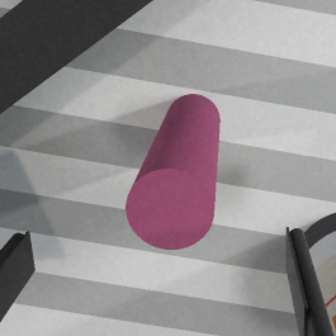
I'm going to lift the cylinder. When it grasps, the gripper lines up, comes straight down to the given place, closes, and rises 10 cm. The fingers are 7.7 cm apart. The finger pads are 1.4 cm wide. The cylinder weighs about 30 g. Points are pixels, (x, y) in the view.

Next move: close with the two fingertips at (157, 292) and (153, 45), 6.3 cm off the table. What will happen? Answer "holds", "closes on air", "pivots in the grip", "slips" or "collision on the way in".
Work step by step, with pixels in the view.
Way in: clear.
The fingers overlap it by 2.2 cm from their tips.
Width at the pads: 2.1 cm
Once gripped, the pads press on it head-on.
Weight: about 30 g
Center of mass: (184, 154), 0.7 cm horizontally from the middle of where it's gripped
The pads can hold that.
Answer: holds
